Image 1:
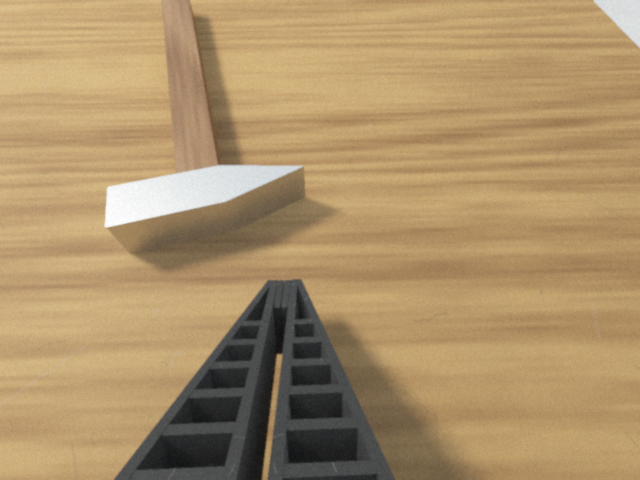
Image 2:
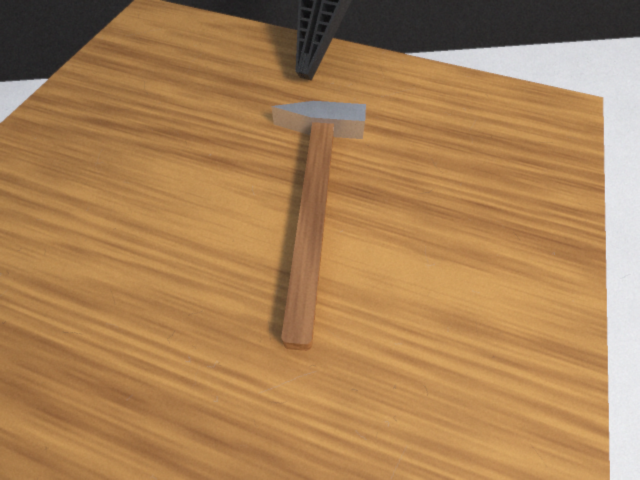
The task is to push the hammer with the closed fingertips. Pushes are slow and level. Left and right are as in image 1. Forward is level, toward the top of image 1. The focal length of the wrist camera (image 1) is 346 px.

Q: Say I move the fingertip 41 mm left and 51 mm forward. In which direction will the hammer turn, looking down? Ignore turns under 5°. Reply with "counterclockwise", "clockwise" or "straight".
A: straight
